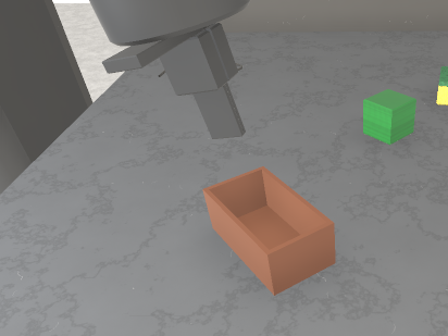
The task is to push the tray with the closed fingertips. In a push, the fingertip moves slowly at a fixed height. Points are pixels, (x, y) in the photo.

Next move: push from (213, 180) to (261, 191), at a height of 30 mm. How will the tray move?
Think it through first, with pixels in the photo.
In the photo, it goes mostly right.
The center of mass is at (269, 229). Projected to the push's height, it's at (267, 217).
The push's line passes above the center of mass.
Pushing right, above the center of mass, turns it clockwise.
Answer: It slides, and turns clockwise by about 15° (seen from above).
